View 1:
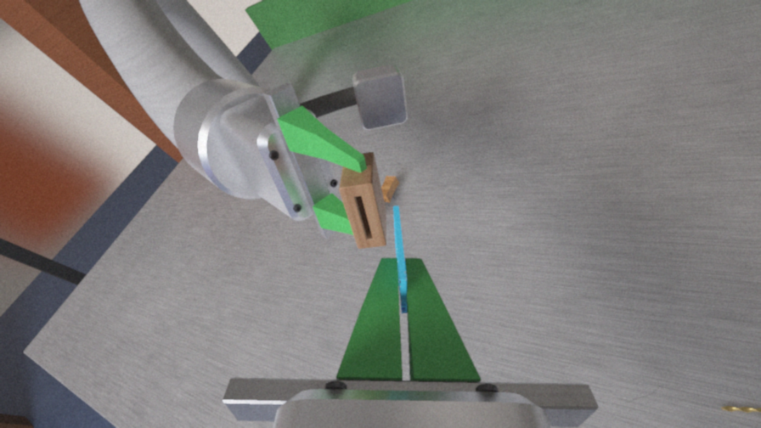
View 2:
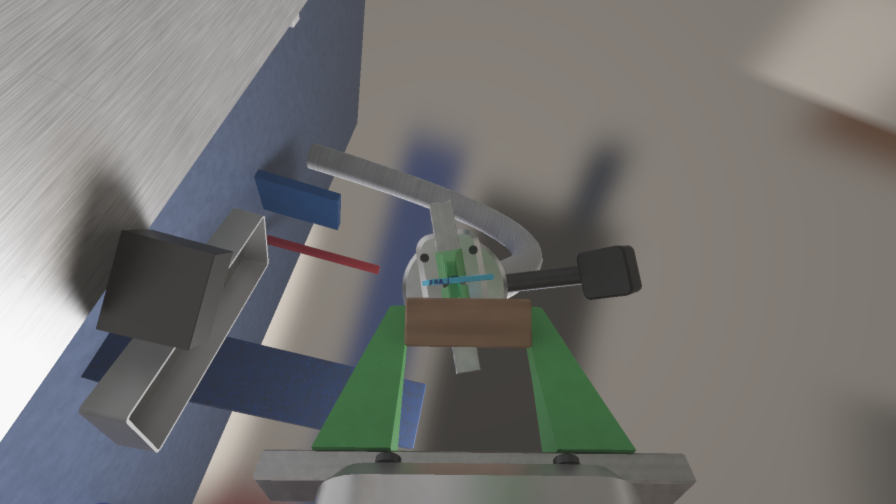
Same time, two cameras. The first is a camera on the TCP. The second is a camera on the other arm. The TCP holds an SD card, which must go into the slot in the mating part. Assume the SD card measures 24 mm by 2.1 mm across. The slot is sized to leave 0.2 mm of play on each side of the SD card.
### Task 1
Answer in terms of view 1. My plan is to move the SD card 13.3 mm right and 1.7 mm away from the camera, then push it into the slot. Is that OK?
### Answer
No. That move goes the wrong way. Tilt the SD card's tail end 3° left and 7° toward the camera, pivoting on its leading end. Roll it 6° counterclockwise, as seen from its tail end. Move the SD card 13.3 mm left and 1.7 mm away from the camera. Then slide it straight in.

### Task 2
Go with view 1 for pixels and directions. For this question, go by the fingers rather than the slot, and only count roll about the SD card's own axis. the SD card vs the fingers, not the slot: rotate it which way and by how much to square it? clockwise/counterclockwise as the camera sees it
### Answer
clockwise, 4°
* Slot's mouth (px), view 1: [364, 219]
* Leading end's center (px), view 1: [396, 225]
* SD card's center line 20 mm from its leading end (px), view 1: [400, 268]
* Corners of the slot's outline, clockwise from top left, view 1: [355, 197], [361, 196], [372, 239], [367, 239]
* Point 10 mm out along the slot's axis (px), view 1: [363, 236]
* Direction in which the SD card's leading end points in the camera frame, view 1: [-0.04, -0.75, 0.67]
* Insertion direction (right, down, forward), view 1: [0.00, -0.66, 0.75]
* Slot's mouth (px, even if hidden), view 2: [464, 318]
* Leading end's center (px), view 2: [461, 279]
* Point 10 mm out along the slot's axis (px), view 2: [462, 316]
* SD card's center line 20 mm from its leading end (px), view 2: [453, 280]
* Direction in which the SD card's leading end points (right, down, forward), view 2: [0.14, -0.09, -0.99]
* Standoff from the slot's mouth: 5.6 mm
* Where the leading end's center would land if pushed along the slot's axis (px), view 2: [462, 278]
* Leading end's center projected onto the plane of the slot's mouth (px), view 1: [396, 216]
